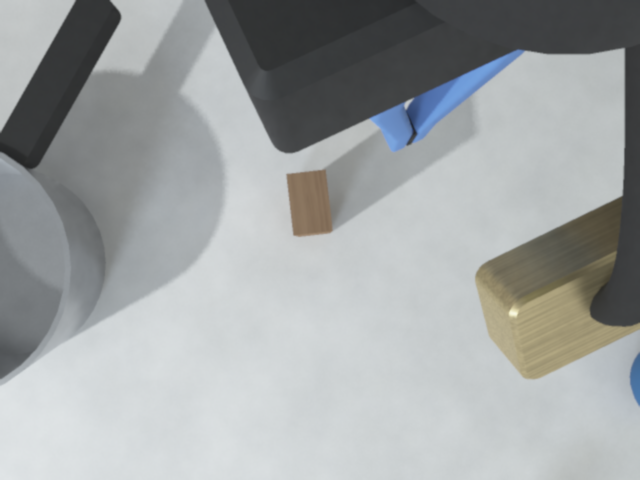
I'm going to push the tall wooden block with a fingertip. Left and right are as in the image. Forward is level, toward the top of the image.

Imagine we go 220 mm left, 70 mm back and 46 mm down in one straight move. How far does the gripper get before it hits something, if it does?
About 198 mm
